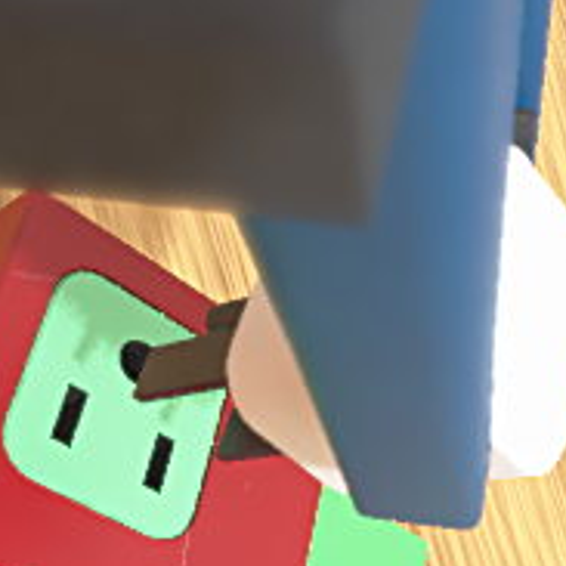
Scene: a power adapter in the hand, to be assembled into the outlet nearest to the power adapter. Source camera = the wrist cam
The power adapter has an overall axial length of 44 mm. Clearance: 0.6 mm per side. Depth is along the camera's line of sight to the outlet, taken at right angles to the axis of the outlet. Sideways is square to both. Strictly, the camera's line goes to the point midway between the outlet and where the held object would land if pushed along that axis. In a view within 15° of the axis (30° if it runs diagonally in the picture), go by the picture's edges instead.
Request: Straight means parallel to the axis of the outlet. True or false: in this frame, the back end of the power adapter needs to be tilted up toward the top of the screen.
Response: True

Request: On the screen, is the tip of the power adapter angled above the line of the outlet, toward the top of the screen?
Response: Yes

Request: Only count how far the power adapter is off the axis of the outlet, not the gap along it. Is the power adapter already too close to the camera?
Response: Yes
